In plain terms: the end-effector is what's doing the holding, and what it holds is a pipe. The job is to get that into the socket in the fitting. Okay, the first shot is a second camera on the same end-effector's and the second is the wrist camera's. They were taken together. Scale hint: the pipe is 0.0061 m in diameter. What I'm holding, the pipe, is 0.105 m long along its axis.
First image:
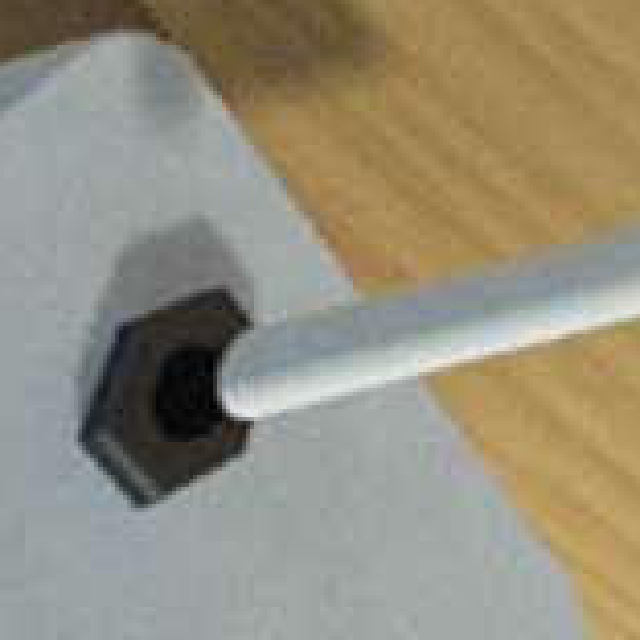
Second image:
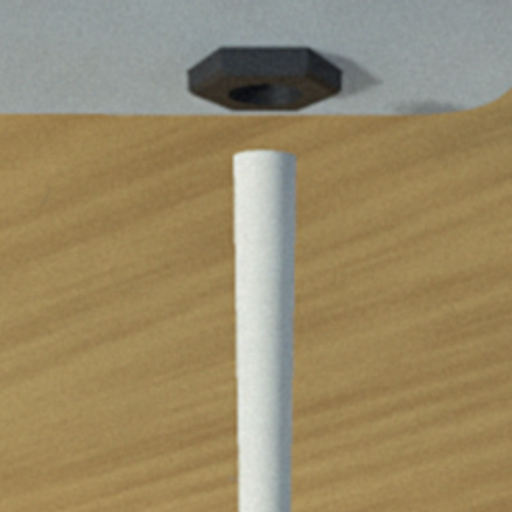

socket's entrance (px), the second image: (264, 95)
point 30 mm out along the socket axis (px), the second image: (264, 405)
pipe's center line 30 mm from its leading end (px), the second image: (265, 450)
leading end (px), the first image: (255, 371)
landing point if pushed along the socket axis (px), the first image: (196, 386)
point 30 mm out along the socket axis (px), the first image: (546, 294)
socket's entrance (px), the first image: (196, 387)
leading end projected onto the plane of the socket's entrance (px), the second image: (265, 95)
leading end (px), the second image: (265, 157)
